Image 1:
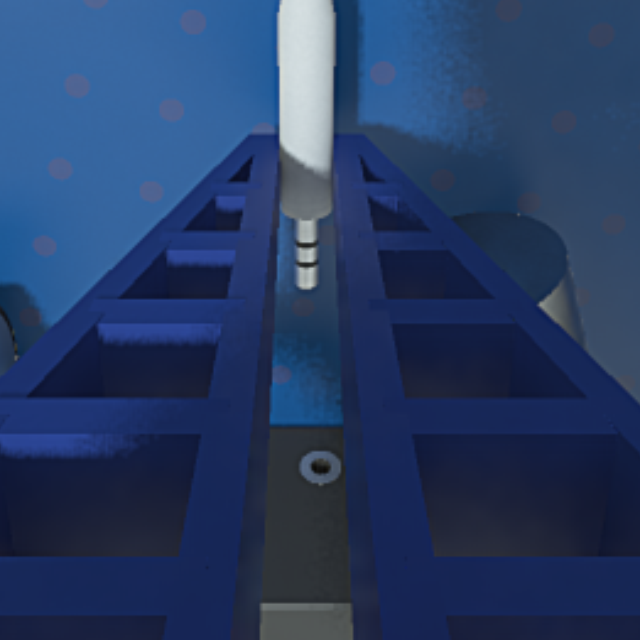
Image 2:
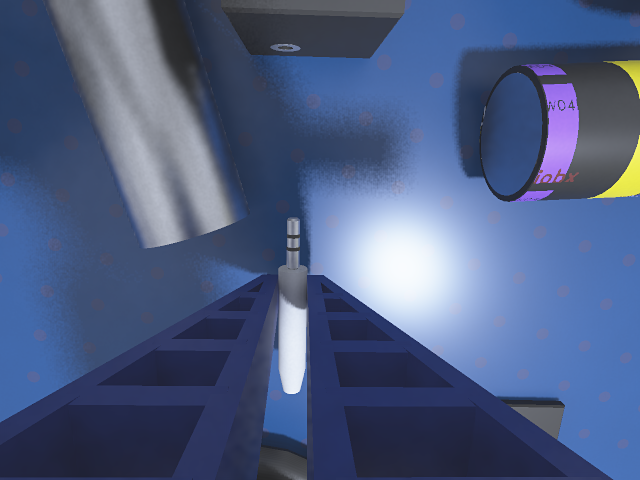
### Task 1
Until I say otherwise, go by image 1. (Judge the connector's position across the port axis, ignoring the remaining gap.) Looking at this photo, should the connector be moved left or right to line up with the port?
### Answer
It should be moved right.
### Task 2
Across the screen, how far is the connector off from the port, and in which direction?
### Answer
3 mm to the left
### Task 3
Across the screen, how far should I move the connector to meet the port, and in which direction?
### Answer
3 mm to the right
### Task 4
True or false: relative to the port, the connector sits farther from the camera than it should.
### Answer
False
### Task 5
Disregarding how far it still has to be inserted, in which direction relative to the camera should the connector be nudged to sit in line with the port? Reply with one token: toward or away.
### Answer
away
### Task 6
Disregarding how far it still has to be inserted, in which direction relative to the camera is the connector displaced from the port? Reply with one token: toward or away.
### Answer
toward
